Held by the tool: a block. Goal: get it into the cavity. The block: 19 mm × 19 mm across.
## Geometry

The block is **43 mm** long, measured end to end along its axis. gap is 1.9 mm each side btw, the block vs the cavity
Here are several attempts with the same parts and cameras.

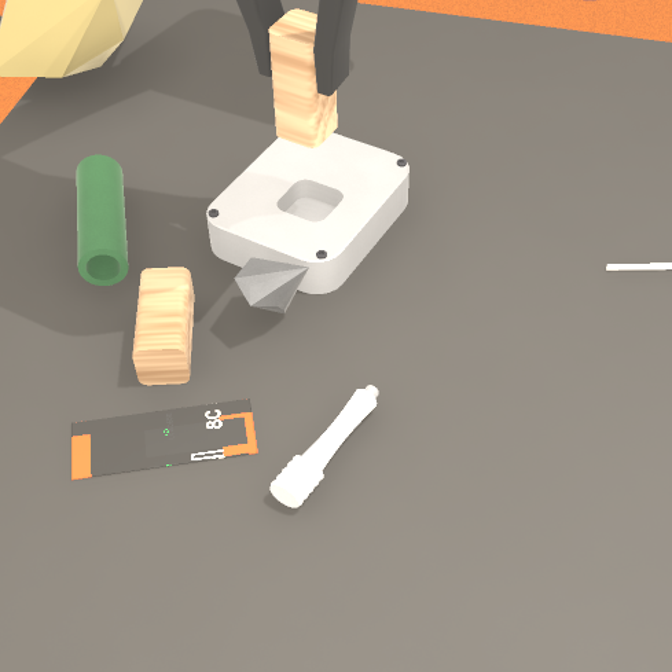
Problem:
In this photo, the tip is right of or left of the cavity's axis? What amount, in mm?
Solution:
0.0 mm
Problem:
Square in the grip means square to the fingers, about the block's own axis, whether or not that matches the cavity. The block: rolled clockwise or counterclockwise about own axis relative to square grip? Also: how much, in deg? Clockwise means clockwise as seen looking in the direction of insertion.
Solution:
0°
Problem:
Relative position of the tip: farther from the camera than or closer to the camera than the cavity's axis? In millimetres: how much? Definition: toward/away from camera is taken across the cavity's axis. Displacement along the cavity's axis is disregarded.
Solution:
0.0 mm
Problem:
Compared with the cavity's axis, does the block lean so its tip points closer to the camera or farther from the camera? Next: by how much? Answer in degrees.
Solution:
0°
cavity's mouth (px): [310, 200]
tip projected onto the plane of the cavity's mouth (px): [310, 200]
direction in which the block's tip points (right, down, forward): [0.00, 0.64, 0.77]

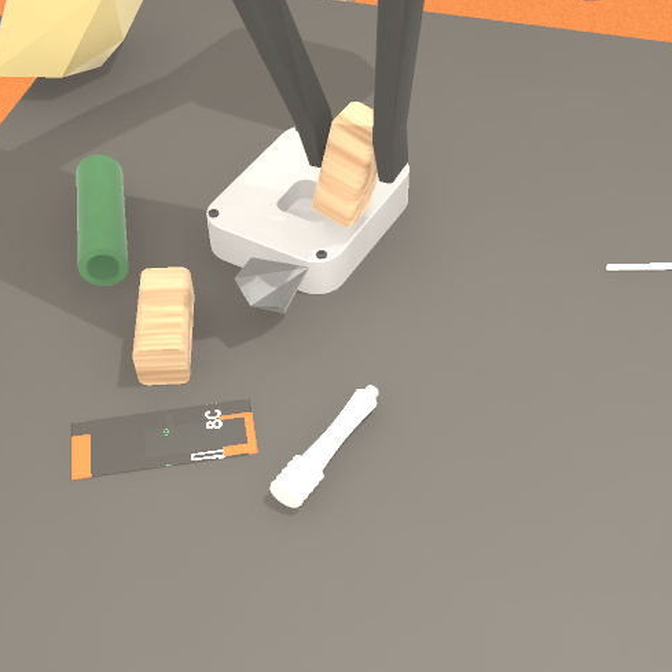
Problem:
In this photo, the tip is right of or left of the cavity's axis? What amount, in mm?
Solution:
right, 12.3 mm
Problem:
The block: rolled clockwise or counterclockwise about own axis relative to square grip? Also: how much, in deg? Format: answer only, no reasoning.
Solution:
0°
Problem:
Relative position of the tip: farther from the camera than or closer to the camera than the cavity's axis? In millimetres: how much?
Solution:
closer, 8.7 mm
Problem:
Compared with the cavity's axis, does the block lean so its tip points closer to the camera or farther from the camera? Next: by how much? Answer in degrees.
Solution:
farther, 8°
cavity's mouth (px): [310, 200]
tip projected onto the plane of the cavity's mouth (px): [340, 213]
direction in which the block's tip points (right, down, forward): [-0.21, 0.52, 0.83]

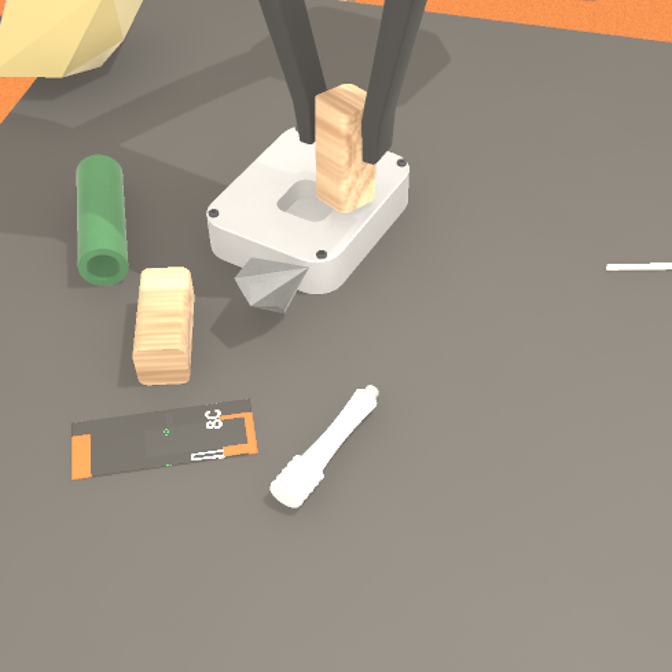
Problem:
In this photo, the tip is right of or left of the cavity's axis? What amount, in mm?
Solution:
right, 14.4 mm
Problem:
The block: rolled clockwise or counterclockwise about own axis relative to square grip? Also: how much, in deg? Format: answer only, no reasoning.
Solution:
clockwise, 19°
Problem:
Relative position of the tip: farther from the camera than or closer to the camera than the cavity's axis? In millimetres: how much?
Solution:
closer, 2.6 mm
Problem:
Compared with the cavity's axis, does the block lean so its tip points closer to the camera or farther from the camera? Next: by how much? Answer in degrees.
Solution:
closer, 5°
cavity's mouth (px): [310, 200]
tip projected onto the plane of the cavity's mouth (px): [345, 203]
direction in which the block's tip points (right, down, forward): [-0.02, 0.71, 0.71]

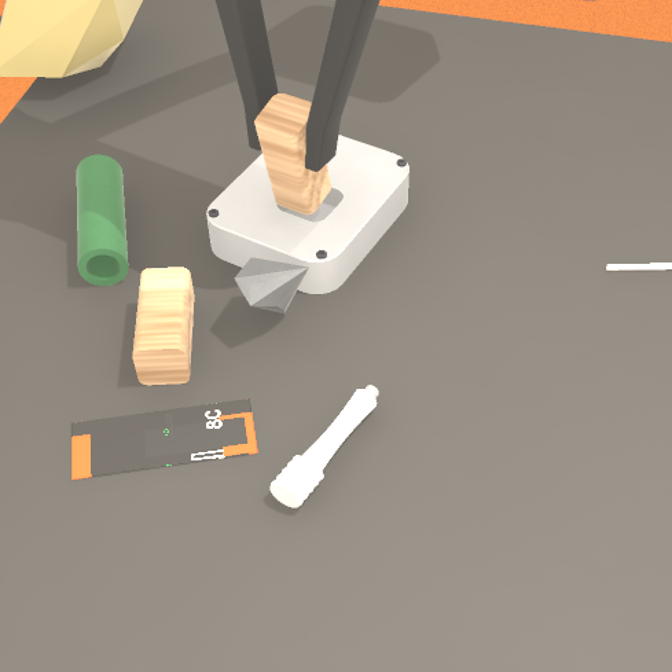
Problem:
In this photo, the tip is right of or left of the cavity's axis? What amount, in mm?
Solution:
left, 2.6 mm
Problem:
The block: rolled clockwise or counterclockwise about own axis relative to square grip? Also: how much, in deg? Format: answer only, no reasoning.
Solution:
0°
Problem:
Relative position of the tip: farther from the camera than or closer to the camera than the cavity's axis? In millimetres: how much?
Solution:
farther, 1.6 mm
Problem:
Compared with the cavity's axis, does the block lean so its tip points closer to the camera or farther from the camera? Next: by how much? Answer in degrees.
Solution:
farther, 9°
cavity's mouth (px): [310, 200]
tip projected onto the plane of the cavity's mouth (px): [303, 198]
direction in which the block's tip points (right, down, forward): [0.11, 0.50, 0.86]

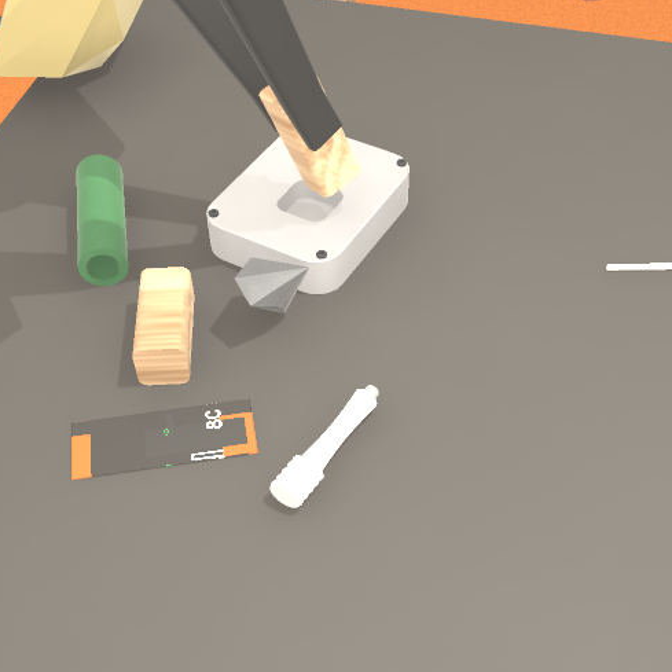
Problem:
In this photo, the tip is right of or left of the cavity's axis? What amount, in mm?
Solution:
right, 9.5 mm
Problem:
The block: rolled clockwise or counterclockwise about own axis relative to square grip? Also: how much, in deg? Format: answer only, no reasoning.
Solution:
clockwise, 2°
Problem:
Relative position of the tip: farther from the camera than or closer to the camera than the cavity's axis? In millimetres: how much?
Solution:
closer, 5.7 mm
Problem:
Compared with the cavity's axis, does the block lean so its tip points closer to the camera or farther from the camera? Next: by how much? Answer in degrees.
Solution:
closer, 3°
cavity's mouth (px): [310, 200]
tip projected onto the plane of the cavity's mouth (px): [333, 208]
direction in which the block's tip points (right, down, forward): [0.36, 0.61, 0.70]

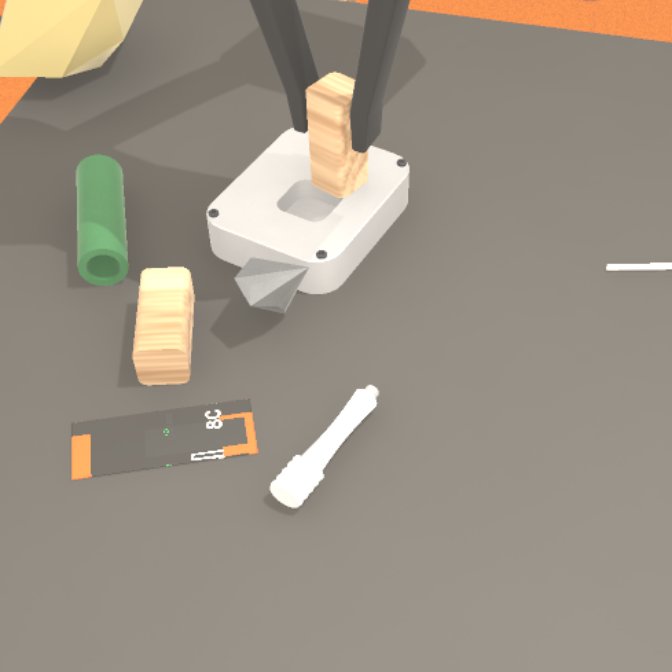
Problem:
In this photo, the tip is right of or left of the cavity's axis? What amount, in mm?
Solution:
right, 12.6 mm
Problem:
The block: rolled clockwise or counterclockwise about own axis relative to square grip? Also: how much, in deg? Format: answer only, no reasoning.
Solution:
clockwise, 10°
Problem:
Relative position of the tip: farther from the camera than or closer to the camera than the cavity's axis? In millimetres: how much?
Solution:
farther, 12.0 mm
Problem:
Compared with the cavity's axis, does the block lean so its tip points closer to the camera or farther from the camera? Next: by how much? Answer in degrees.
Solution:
closer, 1°
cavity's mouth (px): [310, 200]
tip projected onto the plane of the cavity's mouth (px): [340, 181]
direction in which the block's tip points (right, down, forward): [0.02, 0.65, 0.76]

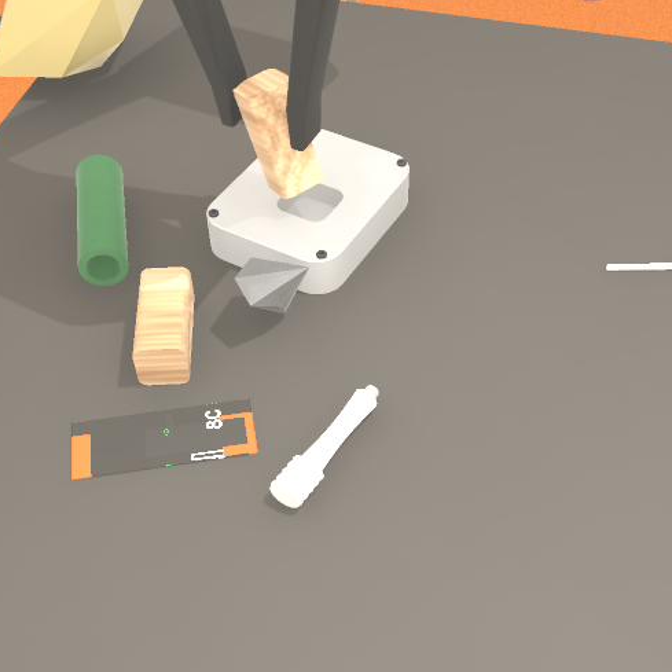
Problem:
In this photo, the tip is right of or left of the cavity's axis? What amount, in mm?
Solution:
left, 5.3 mm
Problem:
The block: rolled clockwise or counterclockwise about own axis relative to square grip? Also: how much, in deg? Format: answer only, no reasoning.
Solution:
clockwise, 30°
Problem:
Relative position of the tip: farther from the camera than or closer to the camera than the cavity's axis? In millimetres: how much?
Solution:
closer, 1.1 mm
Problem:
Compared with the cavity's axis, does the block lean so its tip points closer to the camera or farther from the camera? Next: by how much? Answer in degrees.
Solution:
closer, 10°
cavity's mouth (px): [310, 200]
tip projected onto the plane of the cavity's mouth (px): [297, 202]
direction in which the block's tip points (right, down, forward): [0.27, 0.72, 0.64]

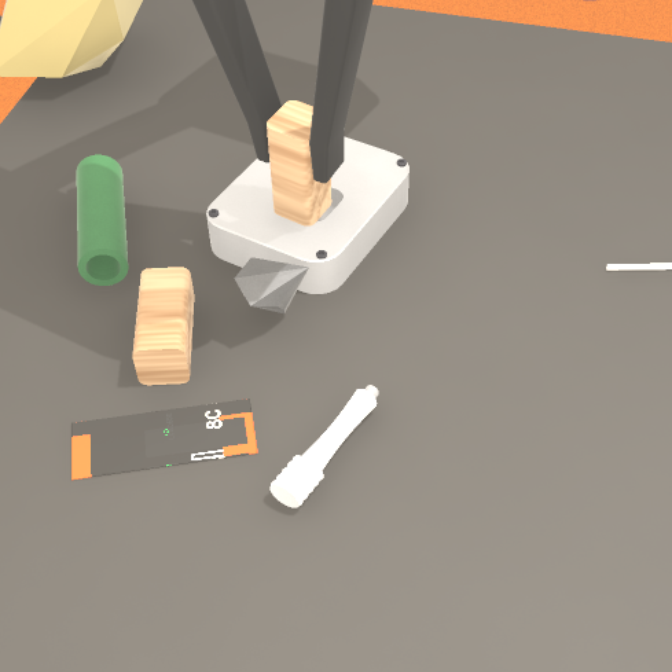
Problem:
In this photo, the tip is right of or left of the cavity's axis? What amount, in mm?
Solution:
left, 3.1 mm
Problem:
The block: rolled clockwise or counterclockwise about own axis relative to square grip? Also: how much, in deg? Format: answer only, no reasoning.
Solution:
0°
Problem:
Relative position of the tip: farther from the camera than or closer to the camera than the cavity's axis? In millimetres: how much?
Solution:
closer, 4.8 mm
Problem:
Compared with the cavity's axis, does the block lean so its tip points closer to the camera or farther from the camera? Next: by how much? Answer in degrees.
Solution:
farther, 4°
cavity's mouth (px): [310, 200]
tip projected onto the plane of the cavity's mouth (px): [302, 208]
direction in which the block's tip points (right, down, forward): [-0.01, 0.58, 0.81]
